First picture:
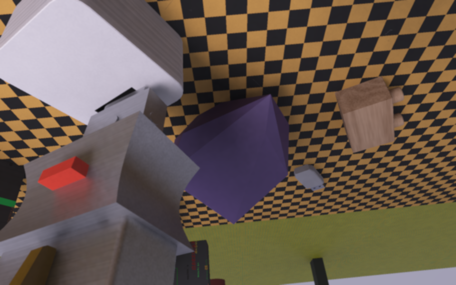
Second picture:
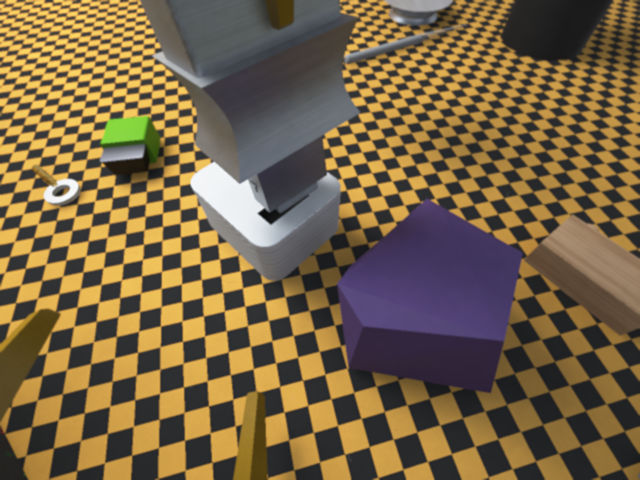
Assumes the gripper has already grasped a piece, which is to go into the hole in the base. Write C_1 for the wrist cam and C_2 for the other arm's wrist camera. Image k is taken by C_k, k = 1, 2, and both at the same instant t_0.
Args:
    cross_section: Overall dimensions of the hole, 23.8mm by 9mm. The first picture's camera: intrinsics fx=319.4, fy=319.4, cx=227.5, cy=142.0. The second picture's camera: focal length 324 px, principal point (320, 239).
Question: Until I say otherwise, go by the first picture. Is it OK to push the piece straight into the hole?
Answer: No. Tilt the piece's tail end 7 degrees to the right and 5 degrees away from the viewer, pivoting on its leading end. Turn it 5 degrees anticlockwise, as seen from its tail end. Shift the piece 4.3 mm to the left and 4.2 mm away from the viewer. Then guide it straight in.
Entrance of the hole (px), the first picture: (121, 104)
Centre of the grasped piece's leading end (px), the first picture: (131, 101)
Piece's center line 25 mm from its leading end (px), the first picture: (119, 143)
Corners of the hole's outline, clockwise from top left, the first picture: (95, 110), (131, 87), (147, 98), (111, 120)
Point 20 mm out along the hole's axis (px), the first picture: (116, 140)
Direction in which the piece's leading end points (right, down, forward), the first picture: [0.00, -0.75, 0.66]
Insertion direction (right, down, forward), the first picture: [-0.09, -0.82, 0.56]
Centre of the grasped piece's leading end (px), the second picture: (294, 196)
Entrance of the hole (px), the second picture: (283, 204)
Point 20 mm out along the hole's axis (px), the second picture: (279, 173)
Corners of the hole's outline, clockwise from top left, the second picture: (258, 213), (295, 185), (308, 195), (270, 224)
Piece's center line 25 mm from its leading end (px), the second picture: (283, 152)
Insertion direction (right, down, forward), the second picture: [0.01, 0.55, 0.83]
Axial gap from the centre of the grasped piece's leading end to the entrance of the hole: 0.9 mm
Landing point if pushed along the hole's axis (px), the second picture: (294, 198)
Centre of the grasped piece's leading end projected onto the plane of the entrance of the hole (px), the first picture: (131, 100)
